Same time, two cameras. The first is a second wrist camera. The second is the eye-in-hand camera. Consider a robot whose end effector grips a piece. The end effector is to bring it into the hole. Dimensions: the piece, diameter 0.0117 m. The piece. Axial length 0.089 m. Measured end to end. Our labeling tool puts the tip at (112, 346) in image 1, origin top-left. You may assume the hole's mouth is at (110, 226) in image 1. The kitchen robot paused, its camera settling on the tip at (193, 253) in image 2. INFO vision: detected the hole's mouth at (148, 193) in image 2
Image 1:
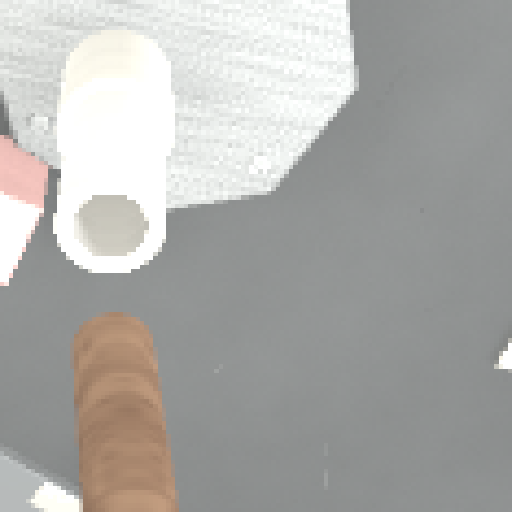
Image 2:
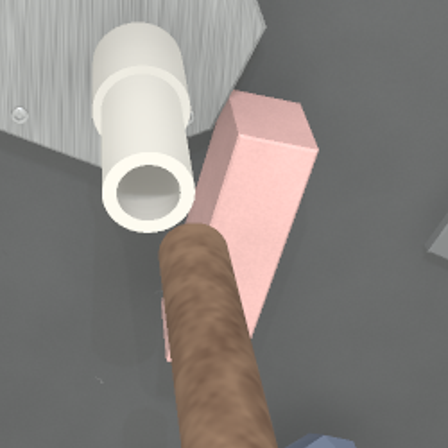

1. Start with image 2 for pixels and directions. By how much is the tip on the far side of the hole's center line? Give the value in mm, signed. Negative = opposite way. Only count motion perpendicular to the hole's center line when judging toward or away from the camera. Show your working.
Image 2: tip at (193, 253), hole at (148, 193)
Image 1: tip at (112, 346), hole at (110, 226)
Let g be the gap along the axis, d the offset away from image 2's camera, and s the offset to the right in image 2
s ≈ 6.7 mm
In image 2 it looks 10.8 mm out along the axis: 0.5 g + 0.86 d - 0.03 s = 10.8
In image 1 it looks 1.2 mm across the axis (right is positive): -1.0 d - 0.02 s = 1.2
Solving: g = 24.3 mm, d = -1.3 mm
Answer: -1.3
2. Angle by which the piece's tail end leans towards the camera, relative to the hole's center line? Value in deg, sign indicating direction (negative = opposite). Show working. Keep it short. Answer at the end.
If it were straight, the piece would be seen about 34° from end-on
It's seen about 29° from end-on
Its tail end leans 34 - 29 = 5° towards the camera, so its tip points away from the camera
Answer: +5
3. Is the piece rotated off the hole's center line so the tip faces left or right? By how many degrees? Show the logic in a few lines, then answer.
Tip at (193, 253)
30 mm back along its center line: (212, 355)
If it were straight, that would be at (210, 370)
The difference has a component of 3.1 px right
At about 7.05 px/mm, that's 3.1 / 7.05 = 0.4 mm
Its tail end leans asin(0.4 / 30) = 1° that way, so its tip points left
Answer: Left, 1°
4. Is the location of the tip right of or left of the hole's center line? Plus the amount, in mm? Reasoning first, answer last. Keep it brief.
Tip at (193, 253), hole at (148, 193)
Gap along the axis ≈ 24.2 mm
Pushed straight in, it lands at (182, 183)
Its miss has a component of 35.4 px right
Scale that way ≈ 5.3 px/mm
Offset = 35.4 / 5.3 = 6.7 mm
Answer: Right, 6.7 mm
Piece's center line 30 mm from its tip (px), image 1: (127, 484)
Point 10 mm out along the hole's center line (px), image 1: (108, 257)
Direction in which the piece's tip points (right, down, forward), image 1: [-0.11, -0.45, 0.89]
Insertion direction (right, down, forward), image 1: [-0.03, -0.43, 0.90]
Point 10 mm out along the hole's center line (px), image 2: (150, 220)
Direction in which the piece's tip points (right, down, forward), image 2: [0.00, -0.37, 0.93]
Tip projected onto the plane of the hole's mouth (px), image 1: (116, 262)
